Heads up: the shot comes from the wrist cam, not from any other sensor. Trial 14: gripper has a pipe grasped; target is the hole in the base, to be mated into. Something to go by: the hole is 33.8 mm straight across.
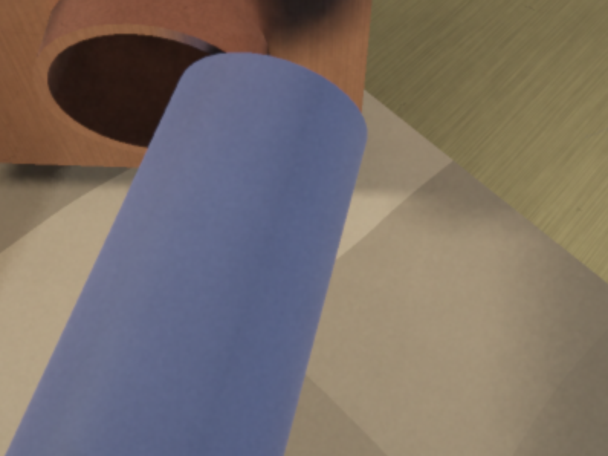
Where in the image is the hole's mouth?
[151, 97]
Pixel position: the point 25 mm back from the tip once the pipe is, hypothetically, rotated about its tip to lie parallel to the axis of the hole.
[259, 254]
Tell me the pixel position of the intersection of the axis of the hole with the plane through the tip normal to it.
[148, 114]
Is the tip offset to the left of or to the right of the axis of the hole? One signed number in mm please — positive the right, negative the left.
20
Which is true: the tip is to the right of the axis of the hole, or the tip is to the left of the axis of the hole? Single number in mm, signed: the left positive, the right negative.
-20
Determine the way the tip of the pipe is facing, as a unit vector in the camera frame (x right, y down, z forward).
[0.19, -0.77, 0.61]
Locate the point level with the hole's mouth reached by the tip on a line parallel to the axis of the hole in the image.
[274, 100]
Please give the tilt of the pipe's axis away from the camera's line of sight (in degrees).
57
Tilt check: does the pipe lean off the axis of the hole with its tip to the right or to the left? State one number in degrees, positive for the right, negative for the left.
12
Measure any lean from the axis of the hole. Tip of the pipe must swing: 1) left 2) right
1
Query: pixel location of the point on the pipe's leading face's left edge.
[178, 87]
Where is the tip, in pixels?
[272, 117]
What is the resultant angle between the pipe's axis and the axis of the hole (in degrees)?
12
